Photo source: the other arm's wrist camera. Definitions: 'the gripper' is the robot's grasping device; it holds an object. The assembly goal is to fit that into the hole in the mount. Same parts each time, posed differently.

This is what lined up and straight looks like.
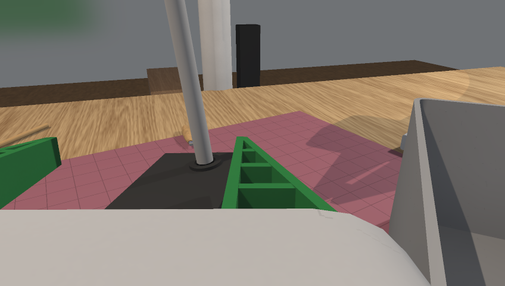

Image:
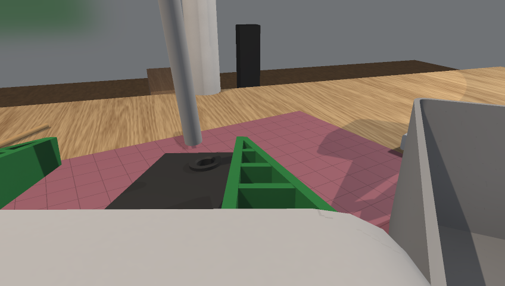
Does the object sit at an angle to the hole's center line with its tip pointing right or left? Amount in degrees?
Left, 1 degree

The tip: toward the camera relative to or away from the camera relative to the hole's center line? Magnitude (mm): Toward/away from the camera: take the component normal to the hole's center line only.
Toward, 3.2 mm

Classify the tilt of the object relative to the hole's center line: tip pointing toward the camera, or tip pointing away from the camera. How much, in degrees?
Away, 9 degrees

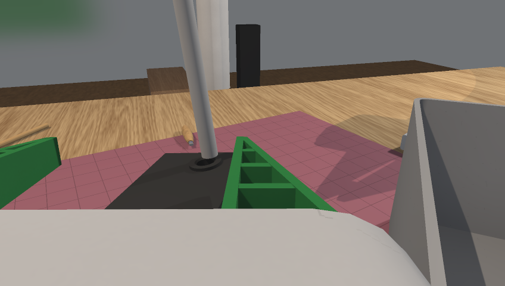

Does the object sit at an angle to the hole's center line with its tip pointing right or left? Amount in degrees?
0 degrees

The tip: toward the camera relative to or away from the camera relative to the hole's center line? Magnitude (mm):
Away, 2.7 mm

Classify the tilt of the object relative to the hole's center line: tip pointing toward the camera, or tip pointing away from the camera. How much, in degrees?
Away, 1 degree

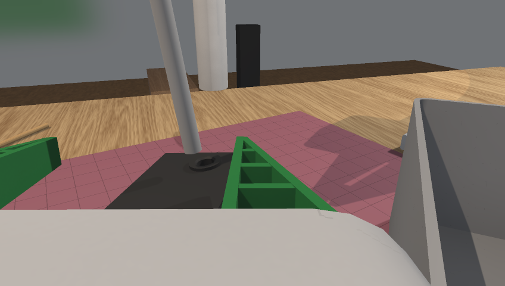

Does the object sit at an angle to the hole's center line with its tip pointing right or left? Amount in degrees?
Right, 1 degree

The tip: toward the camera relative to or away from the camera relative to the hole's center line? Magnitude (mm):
Toward, 4.2 mm

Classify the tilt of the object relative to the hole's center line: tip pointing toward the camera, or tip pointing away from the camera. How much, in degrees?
Toward, 1 degree

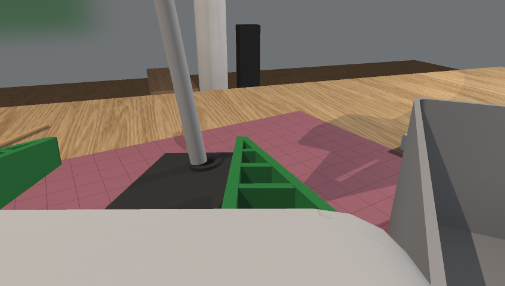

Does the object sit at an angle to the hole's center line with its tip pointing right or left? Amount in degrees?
Right, 1 degree

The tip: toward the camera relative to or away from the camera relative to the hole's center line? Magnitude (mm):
Toward, 0.2 mm

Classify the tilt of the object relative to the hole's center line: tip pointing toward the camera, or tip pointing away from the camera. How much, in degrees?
Toward, 3 degrees

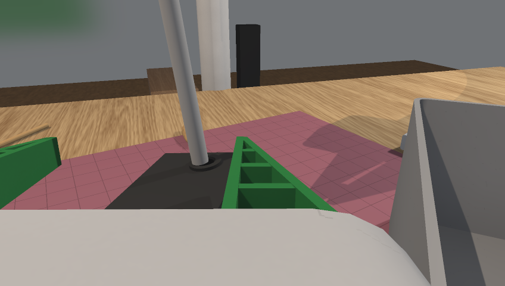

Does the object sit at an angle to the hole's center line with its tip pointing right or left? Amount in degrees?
0 degrees

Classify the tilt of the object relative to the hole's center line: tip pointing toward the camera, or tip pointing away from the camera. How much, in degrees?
0 degrees

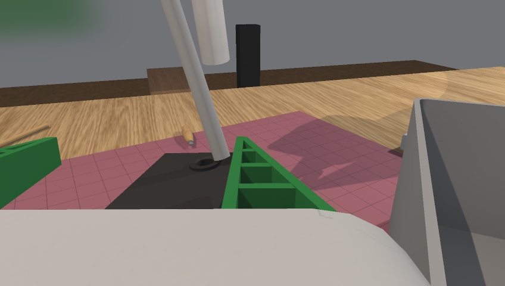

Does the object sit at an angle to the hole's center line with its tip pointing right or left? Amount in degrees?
Right, 8 degrees

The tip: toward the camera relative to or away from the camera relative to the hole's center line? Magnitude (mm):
Toward, 2.6 mm

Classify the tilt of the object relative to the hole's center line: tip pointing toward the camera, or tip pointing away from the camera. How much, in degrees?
Toward, 12 degrees
